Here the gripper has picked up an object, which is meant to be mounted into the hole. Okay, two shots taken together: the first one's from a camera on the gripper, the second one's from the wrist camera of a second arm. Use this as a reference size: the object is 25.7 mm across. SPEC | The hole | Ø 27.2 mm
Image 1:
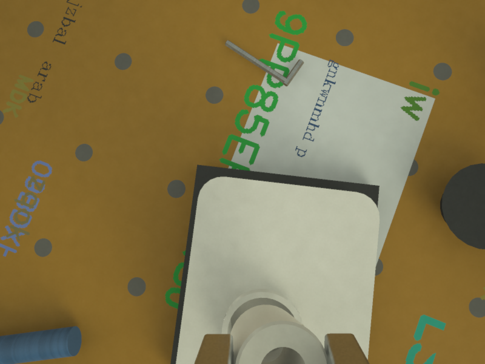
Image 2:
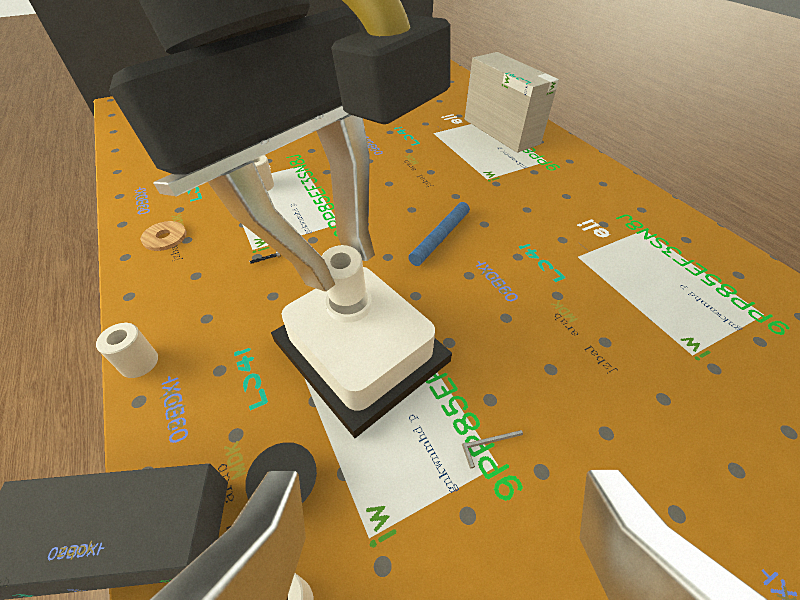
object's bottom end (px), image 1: (265, 343)
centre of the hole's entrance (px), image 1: (263, 334)
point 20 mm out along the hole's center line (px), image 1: (263, 354)
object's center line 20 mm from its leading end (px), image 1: (275, 359)
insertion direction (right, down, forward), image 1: [0.04, 0.10, 0.99]
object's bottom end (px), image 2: (346, 289)
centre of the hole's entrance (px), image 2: (348, 299)
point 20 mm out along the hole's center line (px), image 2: (345, 279)
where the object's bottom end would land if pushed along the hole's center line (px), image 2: (348, 300)
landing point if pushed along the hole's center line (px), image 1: (265, 333)

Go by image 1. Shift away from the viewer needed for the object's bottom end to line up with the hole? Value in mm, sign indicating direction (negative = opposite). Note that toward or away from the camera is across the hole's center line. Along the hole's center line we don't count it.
+0.4

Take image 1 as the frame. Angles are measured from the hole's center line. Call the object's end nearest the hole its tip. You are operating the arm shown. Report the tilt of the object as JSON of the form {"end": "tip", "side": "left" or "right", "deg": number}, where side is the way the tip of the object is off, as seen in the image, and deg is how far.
{"end": "tip", "side": "left", "deg": 7}

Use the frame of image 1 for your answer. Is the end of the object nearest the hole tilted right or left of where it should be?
left

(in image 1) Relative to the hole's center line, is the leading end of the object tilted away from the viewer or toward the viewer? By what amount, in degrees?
away, 5°

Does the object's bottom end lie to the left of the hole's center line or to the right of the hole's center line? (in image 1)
right

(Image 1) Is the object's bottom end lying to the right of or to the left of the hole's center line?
right
